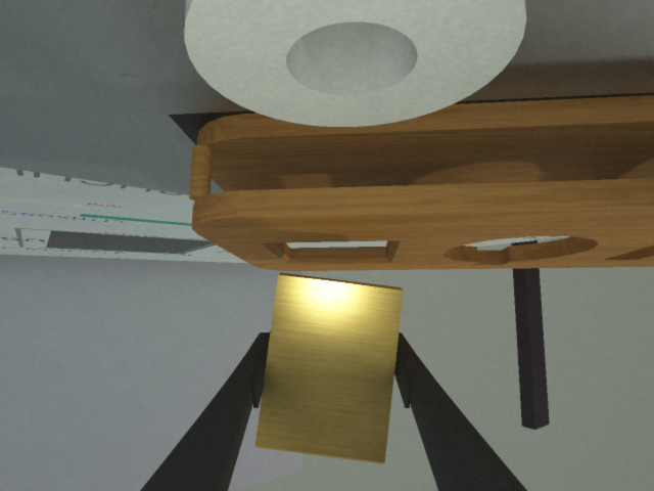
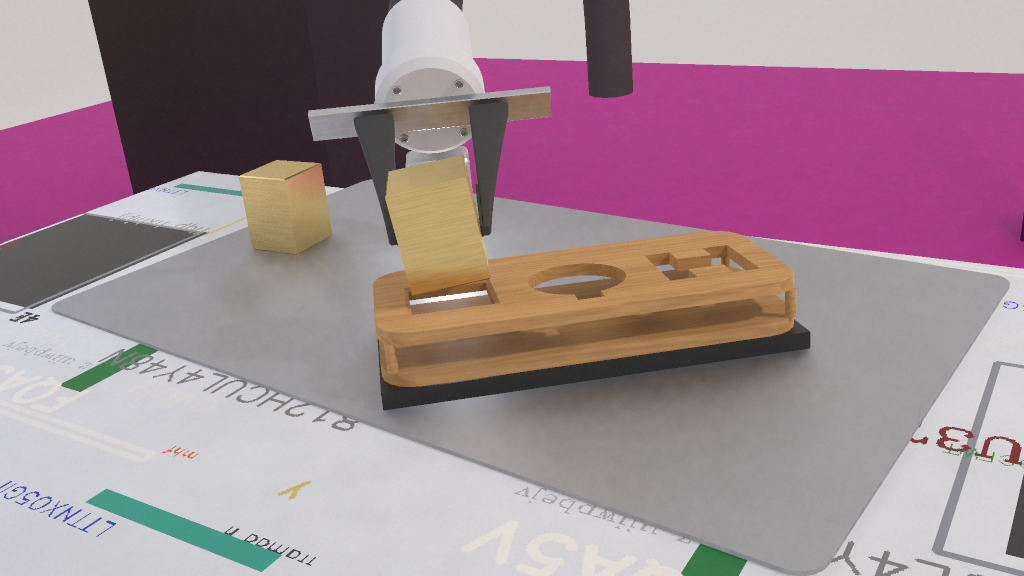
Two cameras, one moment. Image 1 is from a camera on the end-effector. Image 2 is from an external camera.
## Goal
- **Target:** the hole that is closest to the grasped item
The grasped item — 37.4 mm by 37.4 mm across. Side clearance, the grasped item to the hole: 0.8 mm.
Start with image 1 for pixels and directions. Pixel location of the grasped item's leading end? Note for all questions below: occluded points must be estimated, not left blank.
[339, 280]

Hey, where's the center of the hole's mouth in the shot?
[334, 254]

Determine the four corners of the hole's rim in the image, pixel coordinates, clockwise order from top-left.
[268, 244], [393, 242], [386, 261], [290, 263]

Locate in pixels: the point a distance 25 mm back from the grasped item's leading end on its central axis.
[330, 354]

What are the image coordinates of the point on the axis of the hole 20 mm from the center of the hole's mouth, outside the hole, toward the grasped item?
[334, 310]

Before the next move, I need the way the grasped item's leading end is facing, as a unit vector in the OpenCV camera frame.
[0.12, -0.99, 0.09]

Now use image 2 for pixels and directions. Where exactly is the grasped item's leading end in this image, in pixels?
[450, 272]

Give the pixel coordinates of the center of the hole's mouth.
[449, 295]

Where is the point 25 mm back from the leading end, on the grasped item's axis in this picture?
[438, 225]

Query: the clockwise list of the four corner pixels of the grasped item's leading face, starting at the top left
[414, 266], [484, 250], [489, 278], [414, 295]

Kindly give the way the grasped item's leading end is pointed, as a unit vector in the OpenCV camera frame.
[0.21, 0.89, 0.41]

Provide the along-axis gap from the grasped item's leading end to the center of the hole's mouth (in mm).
9.9

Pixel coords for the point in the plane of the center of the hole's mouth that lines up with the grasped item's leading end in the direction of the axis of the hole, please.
[452, 291]

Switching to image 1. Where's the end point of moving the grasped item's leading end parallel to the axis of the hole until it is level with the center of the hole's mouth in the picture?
[339, 251]

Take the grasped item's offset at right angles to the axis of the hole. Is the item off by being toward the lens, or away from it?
Toward the lens, 4.7 mm.

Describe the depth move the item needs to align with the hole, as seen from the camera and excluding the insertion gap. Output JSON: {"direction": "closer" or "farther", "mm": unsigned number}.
{"direction": "farther", "mm": 4.7}

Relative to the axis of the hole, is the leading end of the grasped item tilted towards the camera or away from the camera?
Towards

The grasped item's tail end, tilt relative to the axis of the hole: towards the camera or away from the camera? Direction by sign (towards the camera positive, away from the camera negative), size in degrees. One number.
-6

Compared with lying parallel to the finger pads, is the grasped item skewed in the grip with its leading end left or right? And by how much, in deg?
7° right

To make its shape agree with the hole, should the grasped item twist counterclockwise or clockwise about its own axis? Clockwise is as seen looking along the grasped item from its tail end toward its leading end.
Counterclockwise

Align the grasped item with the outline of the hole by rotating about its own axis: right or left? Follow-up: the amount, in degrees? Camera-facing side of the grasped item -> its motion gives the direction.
5° left

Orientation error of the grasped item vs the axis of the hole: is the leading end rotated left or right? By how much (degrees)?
7° right

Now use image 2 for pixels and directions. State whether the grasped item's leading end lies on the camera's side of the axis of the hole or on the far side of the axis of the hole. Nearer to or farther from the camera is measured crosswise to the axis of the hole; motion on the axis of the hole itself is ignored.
Far side
